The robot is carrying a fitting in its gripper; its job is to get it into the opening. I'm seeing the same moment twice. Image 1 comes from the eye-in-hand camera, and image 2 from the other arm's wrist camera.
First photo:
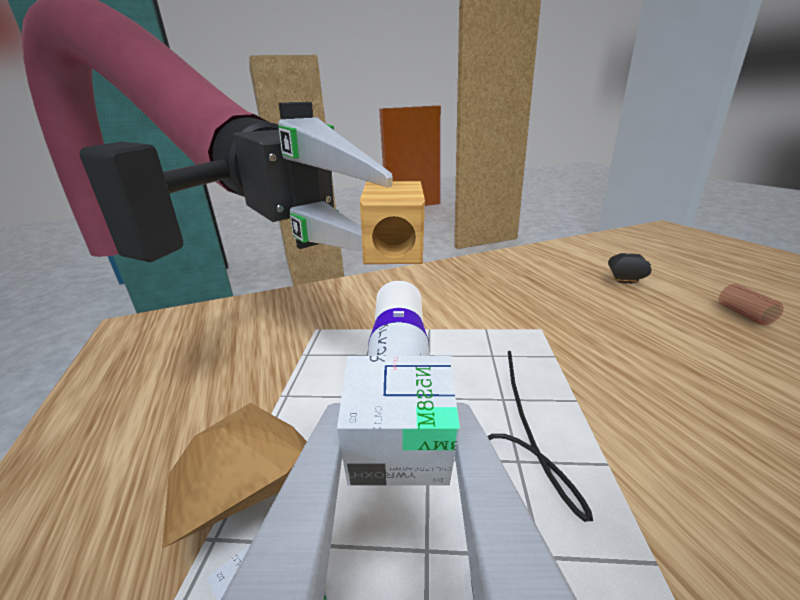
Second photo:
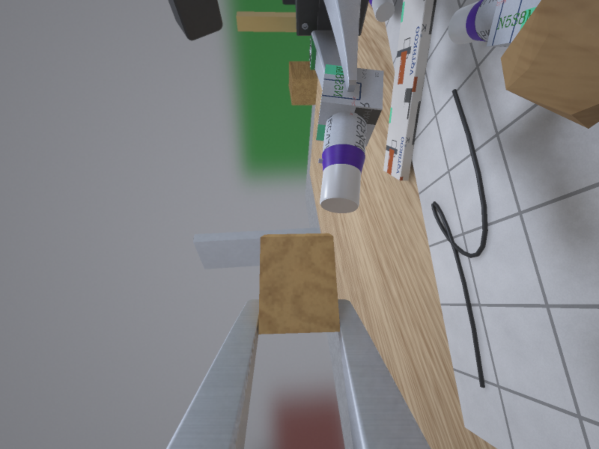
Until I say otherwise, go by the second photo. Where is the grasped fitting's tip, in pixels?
(339, 206)

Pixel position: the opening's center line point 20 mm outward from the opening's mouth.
(297, 204)

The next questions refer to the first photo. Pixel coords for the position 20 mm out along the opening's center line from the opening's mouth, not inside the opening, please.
(393, 254)

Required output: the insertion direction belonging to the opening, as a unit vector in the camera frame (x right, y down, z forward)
[0.00, -0.50, 0.87]

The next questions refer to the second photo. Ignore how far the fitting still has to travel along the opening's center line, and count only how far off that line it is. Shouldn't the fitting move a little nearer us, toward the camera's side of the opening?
Yes

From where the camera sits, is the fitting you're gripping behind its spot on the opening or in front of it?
Behind

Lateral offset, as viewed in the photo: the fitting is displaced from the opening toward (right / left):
Right

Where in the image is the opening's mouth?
(298, 242)

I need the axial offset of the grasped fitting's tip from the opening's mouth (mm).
19.9 mm

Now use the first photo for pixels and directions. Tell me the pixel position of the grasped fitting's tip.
(398, 297)

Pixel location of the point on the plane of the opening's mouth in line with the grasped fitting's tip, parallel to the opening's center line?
(398, 278)

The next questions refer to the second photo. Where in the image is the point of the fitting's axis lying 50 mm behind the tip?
(345, 127)

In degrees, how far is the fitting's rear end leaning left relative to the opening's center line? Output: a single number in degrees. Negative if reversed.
-9

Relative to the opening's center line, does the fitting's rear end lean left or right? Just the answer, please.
Right

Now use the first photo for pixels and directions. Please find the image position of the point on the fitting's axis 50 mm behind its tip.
(398, 385)

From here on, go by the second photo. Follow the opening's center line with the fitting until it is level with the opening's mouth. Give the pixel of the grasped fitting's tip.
(342, 242)

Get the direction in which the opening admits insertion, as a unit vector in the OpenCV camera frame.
[0.03, 0.94, -0.34]

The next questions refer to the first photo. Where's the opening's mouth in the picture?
(393, 237)

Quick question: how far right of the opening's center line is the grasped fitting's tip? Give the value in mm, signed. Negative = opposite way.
+2.6

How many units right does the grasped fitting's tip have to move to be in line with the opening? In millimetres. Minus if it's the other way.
-2.6
